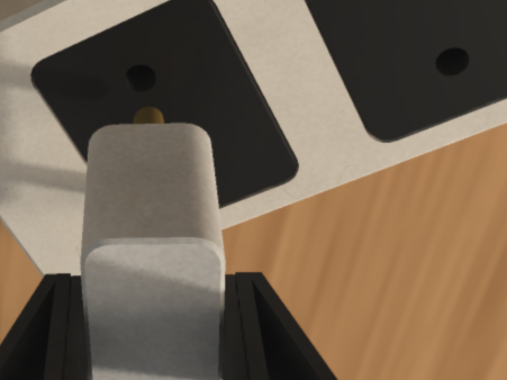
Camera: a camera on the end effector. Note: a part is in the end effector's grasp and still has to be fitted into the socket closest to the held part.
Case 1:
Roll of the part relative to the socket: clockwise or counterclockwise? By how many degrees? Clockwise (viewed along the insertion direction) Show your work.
Across its leading end, its midline runs from (136, 167) to (163, 166)
Matched to the socket, that would run from (138, 171) to (161, 162)
So it's rolled about 26° clockwise
Final answer: Clockwise, 26°

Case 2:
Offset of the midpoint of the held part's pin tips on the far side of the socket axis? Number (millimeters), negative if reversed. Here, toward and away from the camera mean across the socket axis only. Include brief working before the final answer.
Leading end at (149, 167), socket at (167, 123)
Gap along the axis ≈ 5.5 mm
Pushed straight in, it lands at (149, 147)
Its miss has a component of 23.3 px away from the camera
Scale that way ≈ 5.1 px/mm
Offset = 23.3 / 5.1 = 4.6 mm
Final answer: +4.6

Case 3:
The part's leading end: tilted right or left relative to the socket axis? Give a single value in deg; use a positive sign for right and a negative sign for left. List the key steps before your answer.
Leading end at (149, 167)
30 mm back along its center line: (153, 300)
If it were straight, that would be at (153, 300)
The difference has a component of 0.0 px left
At about 7.59 px/mm, that's 0.0 / 7.59 = 0.0 mm
Its rear end leans asin(0.0 / 30) = 0° that way
Final answer: 0
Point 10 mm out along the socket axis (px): (169, 159)
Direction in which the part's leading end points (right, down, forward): [0.06, -0.53, 0.85]
